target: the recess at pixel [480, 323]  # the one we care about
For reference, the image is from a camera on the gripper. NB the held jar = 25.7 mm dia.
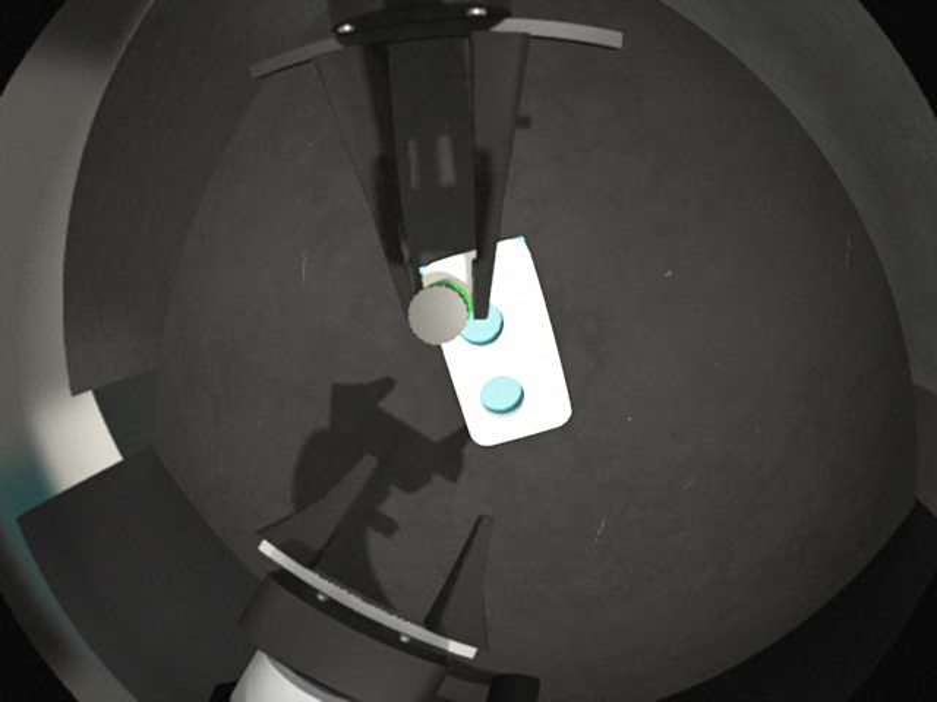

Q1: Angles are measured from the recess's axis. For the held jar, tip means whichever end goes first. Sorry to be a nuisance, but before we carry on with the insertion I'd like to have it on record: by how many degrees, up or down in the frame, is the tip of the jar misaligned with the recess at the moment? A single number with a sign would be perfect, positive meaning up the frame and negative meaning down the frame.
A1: +5°
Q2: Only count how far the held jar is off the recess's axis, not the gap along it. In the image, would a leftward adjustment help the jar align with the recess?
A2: No
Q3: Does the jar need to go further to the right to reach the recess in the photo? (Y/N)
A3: Y
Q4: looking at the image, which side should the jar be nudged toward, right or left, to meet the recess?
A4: right
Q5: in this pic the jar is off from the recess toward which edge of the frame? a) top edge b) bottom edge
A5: a
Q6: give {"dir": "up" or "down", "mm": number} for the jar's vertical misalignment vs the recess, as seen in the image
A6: {"dir": "up", "mm": 12.4}
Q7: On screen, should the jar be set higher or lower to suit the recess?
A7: lower
